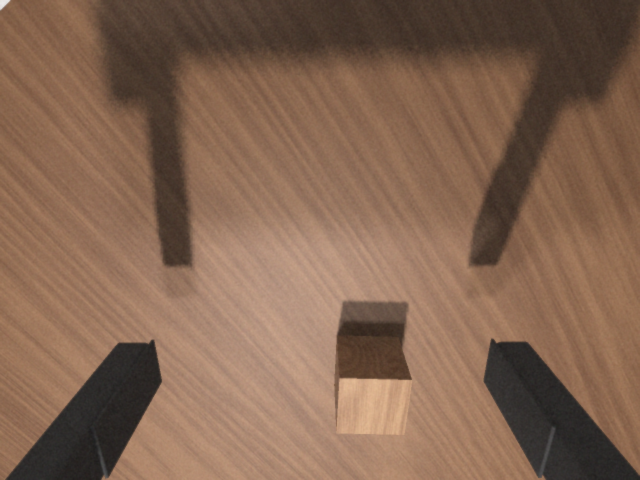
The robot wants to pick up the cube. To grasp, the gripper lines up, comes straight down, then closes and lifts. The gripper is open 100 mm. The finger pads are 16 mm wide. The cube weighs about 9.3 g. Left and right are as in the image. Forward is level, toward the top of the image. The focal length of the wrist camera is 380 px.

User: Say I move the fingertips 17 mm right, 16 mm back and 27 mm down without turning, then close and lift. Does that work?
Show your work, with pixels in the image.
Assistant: Open fingertips: (236, 349) and (496, 349)
Their height above the table: 8 mm
Way in: clear.
The fingers overlap it by 17 mm from their tips.
Width at the pads: 24 mm
Once gripped, the pads press on it head-on.
Weight: about 9.3 g
Center of mass: (368, 382), 10 mm horizontally from the middle of where it's gripped
The pads can hold that.
Answer: Yes
